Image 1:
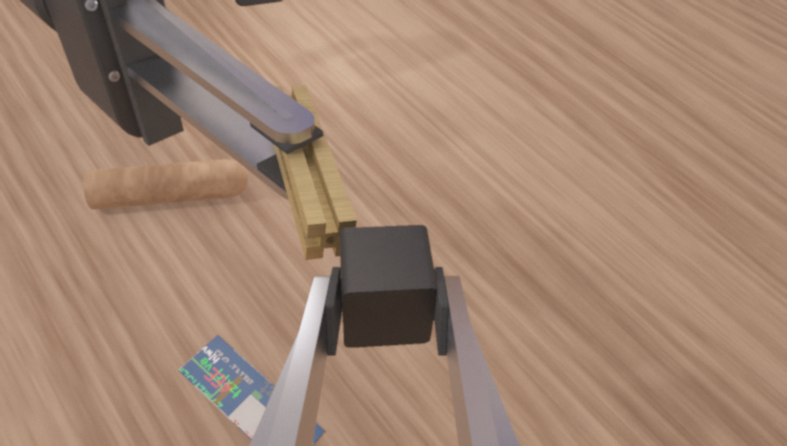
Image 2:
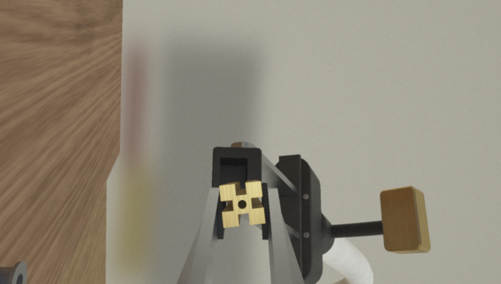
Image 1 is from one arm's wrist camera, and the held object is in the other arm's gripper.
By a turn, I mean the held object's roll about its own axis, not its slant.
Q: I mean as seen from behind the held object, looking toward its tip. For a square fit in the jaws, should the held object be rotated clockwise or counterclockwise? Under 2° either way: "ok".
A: clockwise

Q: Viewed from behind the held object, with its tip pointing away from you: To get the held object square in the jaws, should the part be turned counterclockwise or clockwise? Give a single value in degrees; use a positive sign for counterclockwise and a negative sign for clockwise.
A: -7

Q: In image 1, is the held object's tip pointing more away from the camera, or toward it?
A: toward

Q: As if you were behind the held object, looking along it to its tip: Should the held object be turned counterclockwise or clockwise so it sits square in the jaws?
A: clockwise

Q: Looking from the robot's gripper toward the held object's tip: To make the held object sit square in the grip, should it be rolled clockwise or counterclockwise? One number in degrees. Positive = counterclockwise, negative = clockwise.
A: -7

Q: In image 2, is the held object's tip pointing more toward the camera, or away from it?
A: away
